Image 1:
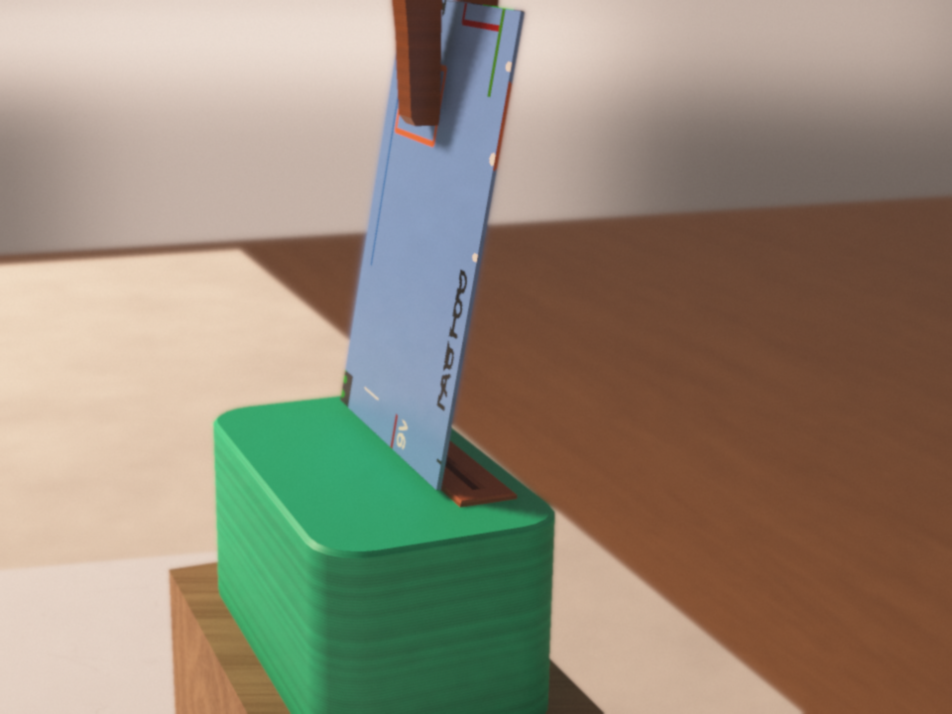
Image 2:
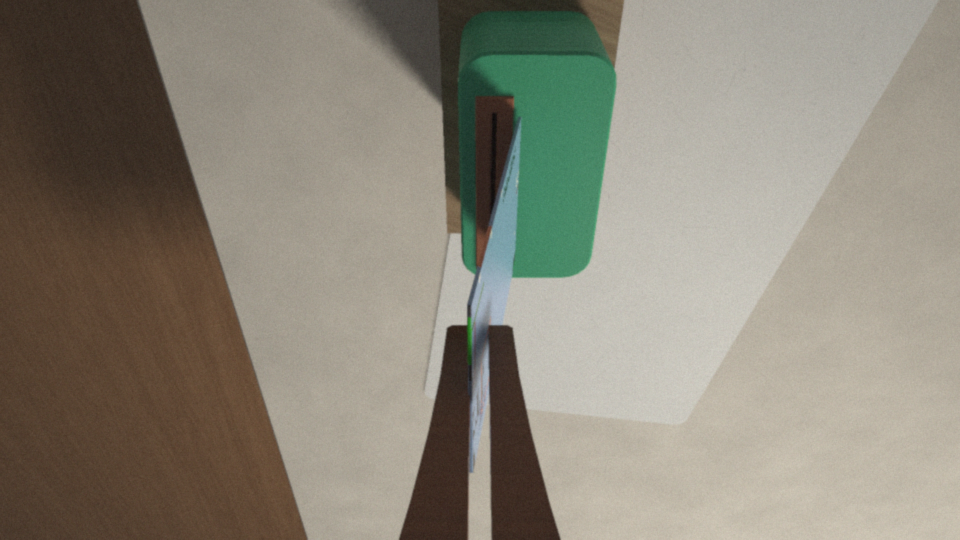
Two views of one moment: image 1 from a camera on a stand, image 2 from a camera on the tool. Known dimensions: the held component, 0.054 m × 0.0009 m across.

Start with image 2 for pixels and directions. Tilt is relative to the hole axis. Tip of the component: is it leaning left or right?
Right.
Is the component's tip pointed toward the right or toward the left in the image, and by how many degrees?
Toward the right, 9°
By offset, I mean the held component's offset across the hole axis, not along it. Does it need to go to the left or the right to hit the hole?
left
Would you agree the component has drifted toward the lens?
No
